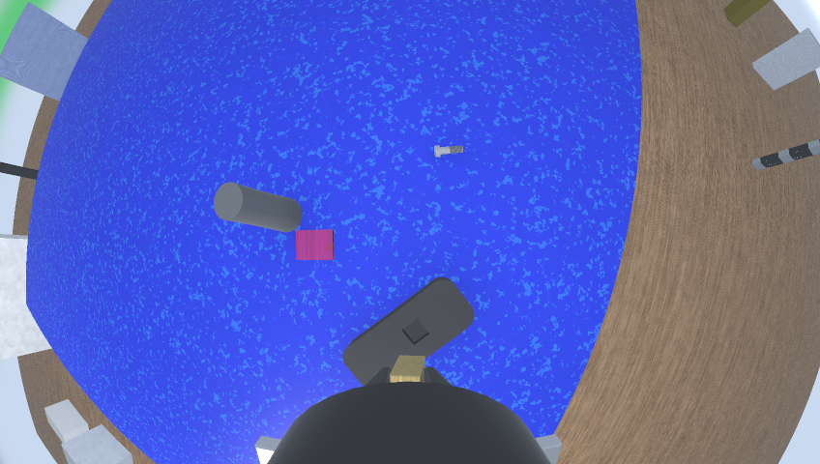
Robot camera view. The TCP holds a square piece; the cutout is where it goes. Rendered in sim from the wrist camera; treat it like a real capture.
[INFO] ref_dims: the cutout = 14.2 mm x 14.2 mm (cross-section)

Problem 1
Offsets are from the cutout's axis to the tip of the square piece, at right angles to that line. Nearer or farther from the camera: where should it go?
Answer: nearer

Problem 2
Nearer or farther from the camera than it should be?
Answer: farther

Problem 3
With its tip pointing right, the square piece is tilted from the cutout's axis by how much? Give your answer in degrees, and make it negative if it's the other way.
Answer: 4

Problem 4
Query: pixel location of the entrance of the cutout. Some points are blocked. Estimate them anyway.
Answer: [415, 332]

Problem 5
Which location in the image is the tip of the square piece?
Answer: [412, 367]

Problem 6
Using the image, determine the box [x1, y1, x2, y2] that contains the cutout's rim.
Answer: [401, 318, 429, 345]

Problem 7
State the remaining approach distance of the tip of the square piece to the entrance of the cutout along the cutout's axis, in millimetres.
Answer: Can't tell exactly from this far: probably 51 to 74 mm. A closer look would help.

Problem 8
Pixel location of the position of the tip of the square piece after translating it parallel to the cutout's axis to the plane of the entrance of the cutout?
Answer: [416, 333]
